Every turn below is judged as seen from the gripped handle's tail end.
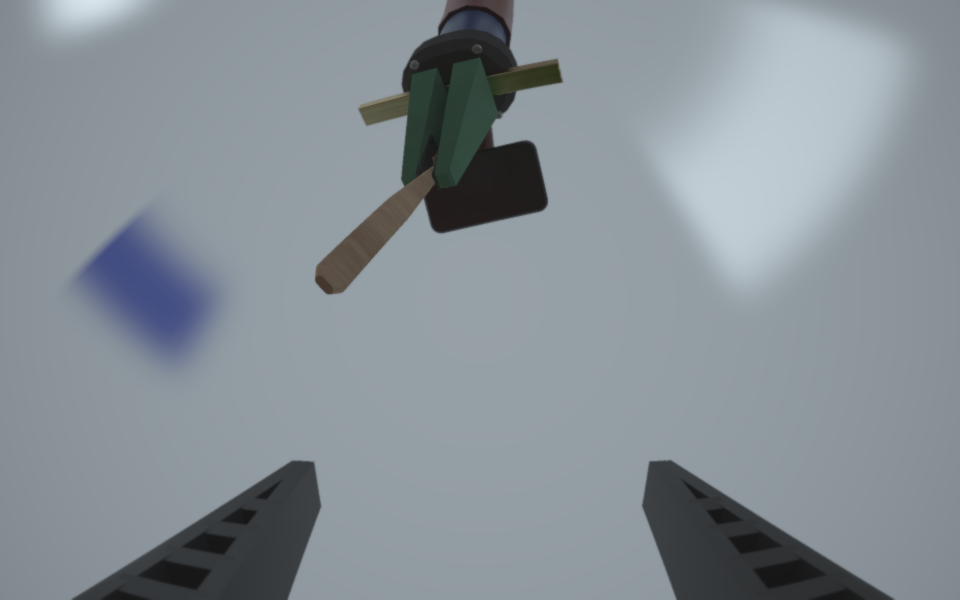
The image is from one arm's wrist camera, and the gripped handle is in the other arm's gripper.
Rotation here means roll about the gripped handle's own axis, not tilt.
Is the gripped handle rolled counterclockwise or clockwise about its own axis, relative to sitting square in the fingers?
Clockwise

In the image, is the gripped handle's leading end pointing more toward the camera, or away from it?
Toward
